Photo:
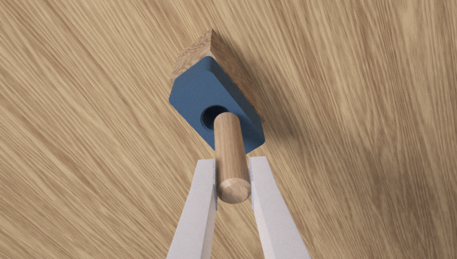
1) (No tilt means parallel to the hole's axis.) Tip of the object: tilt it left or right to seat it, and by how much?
Right by 2°
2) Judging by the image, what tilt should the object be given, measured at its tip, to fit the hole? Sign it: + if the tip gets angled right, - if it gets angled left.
2°
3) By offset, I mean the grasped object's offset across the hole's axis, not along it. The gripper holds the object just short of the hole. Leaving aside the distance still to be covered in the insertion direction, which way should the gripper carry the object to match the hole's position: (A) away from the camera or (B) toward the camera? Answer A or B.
A
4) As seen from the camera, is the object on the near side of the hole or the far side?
near
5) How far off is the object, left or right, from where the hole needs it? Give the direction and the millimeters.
5.7 mm right
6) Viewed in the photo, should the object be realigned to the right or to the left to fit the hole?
Left
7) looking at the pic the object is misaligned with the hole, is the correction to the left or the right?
to the left
